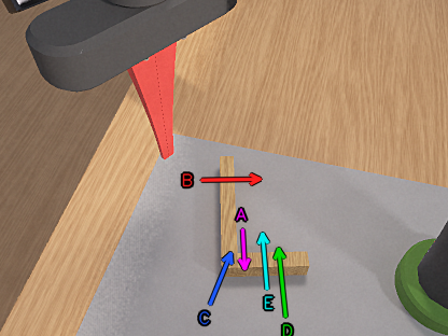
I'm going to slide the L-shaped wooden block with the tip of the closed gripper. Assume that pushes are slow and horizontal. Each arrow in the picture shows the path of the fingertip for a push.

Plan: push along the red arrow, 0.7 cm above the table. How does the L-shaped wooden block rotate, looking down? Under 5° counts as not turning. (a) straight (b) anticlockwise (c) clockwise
c
